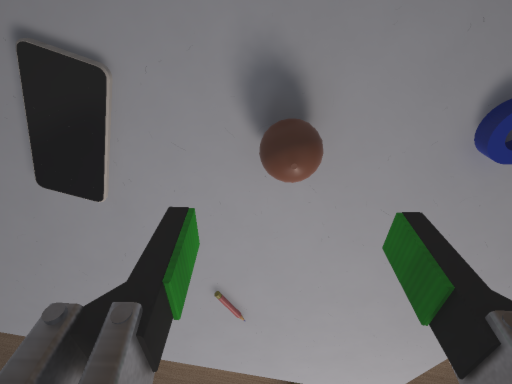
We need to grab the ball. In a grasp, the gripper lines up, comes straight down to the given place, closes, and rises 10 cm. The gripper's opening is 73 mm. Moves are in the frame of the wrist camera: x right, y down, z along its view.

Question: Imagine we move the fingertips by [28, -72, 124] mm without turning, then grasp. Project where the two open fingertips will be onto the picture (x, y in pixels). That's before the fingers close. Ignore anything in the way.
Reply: [262, 123] and [347, 124]

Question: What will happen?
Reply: A finger catches its edge, and pushes it aside.

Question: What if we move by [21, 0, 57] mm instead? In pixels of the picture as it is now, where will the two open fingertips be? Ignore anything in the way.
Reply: [254, 213] and [375, 216]

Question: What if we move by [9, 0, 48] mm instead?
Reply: [232, 215] and [361, 218]

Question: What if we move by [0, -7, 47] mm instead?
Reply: [216, 202] and [346, 205]

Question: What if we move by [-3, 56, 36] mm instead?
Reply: [208, 325] and [348, 328]

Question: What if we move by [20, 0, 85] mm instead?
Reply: [253, 210] and [356, 212]

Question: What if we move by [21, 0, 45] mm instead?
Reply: [253, 215] and [384, 218]

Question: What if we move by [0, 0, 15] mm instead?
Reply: [205, 221] and [370, 225]
